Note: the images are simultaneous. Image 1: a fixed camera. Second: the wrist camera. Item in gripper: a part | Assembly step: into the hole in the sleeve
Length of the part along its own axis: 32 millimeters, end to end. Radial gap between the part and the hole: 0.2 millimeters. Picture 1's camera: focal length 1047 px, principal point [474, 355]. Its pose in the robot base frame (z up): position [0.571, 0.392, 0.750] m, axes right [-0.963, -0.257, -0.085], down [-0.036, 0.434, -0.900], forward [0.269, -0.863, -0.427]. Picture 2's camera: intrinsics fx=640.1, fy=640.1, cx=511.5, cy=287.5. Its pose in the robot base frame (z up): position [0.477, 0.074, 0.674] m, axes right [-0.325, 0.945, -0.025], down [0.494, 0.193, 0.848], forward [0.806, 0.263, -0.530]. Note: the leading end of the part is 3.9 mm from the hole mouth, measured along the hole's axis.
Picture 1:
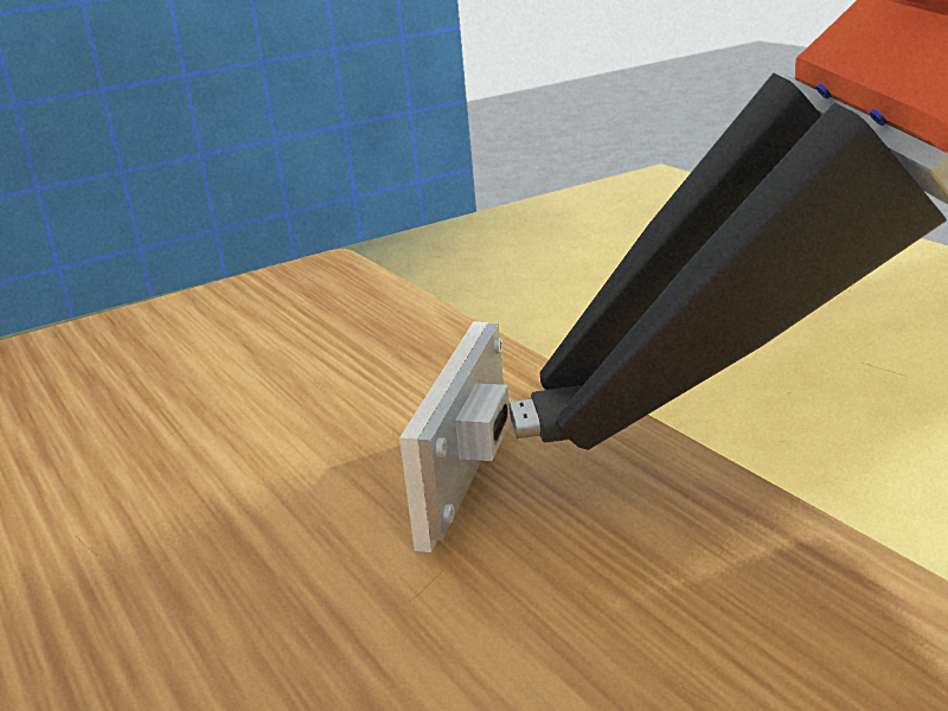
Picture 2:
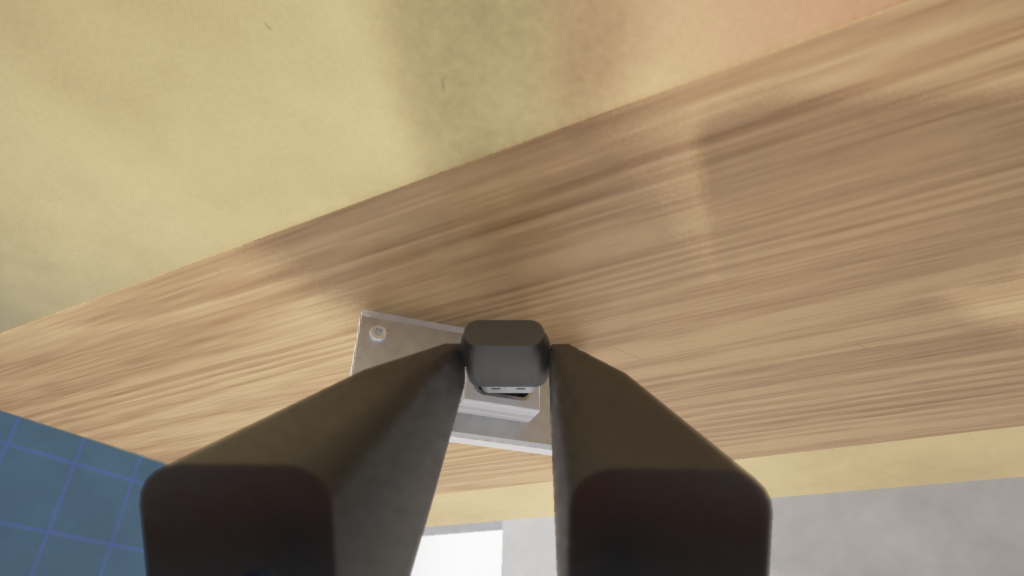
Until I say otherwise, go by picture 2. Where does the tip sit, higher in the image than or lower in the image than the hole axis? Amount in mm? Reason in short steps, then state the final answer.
Tip at [509, 384], hole at [503, 385]
Gap along the axis ≈ 3.9 mm
Pushed straight in, it lands at [504, 389]
Its miss has a component of 3.8 px toward the bottom of the picture
Scale that way ≈ 3.13 px/mm
Offset = 3.8 / 3.13 = 1.2 mm
Answer: lower, 1.2 mm
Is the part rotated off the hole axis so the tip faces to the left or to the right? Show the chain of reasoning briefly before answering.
Tip at [509, 384]
30 mm back along its center line: [504, 337]
If it were straight, that would be at [546, 340]
The difference has a component of 40.3 px to the left
At about 3.74 px/mm, that's 40.3 / 3.74 = 10.8 mm
Its tail end leans asin(10.8 / 30) = 21° that way, so its tip points to the right
Answer: right
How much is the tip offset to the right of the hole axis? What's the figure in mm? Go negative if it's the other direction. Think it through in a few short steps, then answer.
Tip at [509, 384], hole at [503, 385]
Gap along the axis ≈ 3.9 mm
Pushed straight in, it lands at [504, 389]
Its miss has a component of 1.7 px to the right
Scale that way ≈ 3.21 px/mm
Offset = 1.7 / 3.21 = 0.5 mm
Answer: +0.5
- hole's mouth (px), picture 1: [500, 422]
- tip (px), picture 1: [512, 420]
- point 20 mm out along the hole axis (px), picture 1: [566, 425]
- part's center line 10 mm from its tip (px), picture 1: [545, 415]
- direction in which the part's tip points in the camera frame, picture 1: [-0.99, 0.13, -0.06]
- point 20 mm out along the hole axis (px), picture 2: [526, 357]
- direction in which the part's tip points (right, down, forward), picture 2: [0.04, 0.52, 0.85]
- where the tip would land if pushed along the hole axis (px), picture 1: [499, 419]
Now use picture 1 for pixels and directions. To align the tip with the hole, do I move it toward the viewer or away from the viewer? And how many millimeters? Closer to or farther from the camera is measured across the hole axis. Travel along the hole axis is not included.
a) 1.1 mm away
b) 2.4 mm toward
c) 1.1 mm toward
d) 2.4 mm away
a
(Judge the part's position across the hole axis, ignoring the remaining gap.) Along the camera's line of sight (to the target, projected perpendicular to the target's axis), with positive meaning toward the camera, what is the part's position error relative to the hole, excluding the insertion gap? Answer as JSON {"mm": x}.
{"mm": 1.1}
